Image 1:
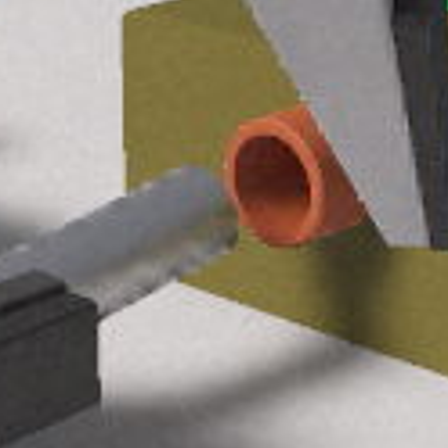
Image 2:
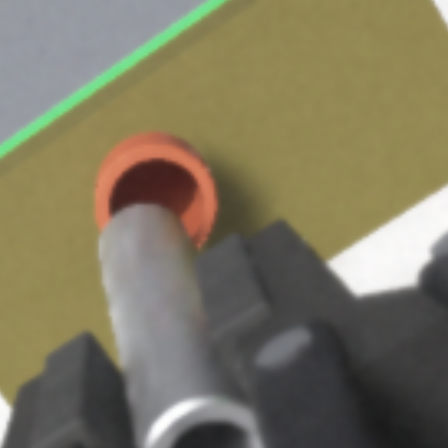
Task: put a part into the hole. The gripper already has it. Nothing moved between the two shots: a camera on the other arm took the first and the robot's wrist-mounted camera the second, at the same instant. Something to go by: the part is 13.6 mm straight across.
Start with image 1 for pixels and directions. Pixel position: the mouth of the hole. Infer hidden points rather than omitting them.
(271, 185)
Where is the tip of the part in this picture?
(202, 210)
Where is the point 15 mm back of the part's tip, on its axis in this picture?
(128, 249)
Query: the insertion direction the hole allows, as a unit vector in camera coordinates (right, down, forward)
[0.67, -0.32, 0.67]
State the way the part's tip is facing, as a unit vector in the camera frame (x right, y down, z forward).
[0.64, -0.42, 0.64]
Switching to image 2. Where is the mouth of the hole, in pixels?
(156, 206)
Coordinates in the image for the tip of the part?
(144, 248)
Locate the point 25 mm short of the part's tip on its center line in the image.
(164, 311)
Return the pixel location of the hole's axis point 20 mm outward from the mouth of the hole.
(160, 237)
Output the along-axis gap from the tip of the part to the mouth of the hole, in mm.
9.7
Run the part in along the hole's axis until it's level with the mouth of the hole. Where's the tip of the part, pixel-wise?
(143, 232)
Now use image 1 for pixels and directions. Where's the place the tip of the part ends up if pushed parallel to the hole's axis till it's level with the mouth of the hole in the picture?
(250, 194)
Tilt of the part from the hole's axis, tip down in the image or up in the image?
up
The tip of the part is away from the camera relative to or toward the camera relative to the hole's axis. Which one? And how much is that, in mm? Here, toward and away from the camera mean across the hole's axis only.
4.6 mm away
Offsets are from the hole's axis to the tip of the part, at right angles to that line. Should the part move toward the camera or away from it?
toward
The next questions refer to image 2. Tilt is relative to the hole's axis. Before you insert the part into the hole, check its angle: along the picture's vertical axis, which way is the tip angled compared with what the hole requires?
Up
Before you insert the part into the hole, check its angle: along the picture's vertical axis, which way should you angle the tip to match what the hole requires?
Down
